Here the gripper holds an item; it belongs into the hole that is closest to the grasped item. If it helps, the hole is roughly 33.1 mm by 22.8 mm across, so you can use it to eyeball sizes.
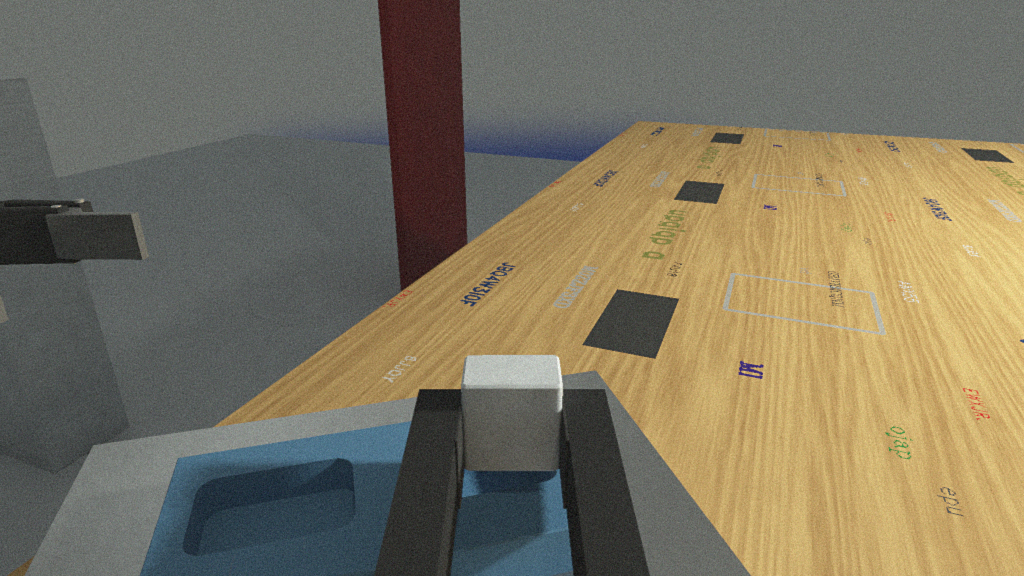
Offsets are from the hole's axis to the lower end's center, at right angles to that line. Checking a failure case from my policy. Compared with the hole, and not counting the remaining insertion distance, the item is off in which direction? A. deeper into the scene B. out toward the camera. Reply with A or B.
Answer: B
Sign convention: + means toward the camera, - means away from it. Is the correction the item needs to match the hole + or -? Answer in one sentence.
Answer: The correction is -.
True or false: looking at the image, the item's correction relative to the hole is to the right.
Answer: False
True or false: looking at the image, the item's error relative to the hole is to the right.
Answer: True
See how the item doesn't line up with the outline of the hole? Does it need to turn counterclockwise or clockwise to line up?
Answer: counterclockwise
